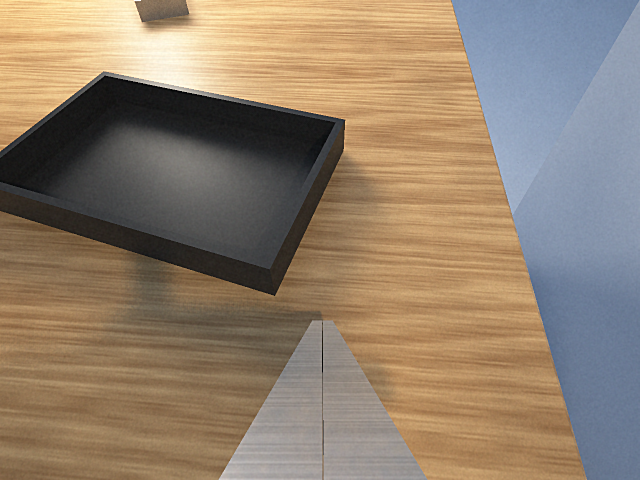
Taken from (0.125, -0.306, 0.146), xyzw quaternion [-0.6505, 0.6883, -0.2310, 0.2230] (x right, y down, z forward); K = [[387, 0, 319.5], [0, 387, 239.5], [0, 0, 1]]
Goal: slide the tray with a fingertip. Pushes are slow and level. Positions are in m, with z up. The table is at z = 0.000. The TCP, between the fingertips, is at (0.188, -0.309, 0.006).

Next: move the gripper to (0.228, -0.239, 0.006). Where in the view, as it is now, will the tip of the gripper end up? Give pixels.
(159, 254)

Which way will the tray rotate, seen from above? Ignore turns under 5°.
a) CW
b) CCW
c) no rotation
c
